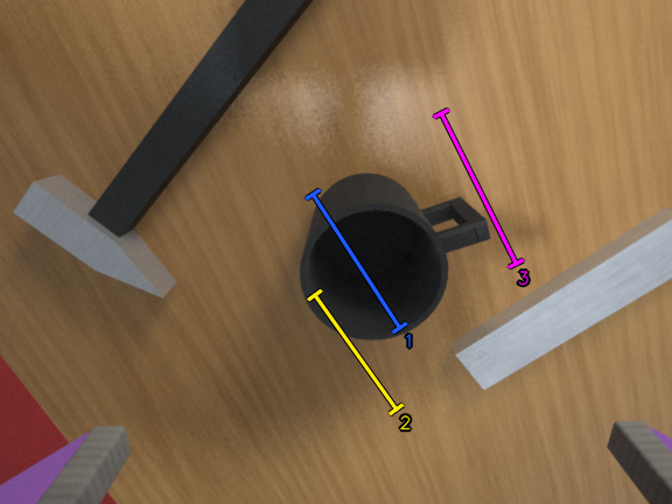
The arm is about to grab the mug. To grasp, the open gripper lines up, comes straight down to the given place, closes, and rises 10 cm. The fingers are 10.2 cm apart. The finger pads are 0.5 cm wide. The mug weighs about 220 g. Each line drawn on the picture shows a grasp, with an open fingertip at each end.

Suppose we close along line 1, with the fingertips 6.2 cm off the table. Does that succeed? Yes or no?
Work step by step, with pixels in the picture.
Open fingertips: (312, 194) and (399, 327)
Way in: clear.
The fingers overlap it by 2.8 cm from their tips.
Width at the pads: 7.7 cm
Once gripped, the pads press on it about 10° from head-on.
Weight: about 220 g
Center of mass: (377, 241), 1.5 cm horizontally from the middle of where it's gripped
The pads can hold that.
Answer: Yes
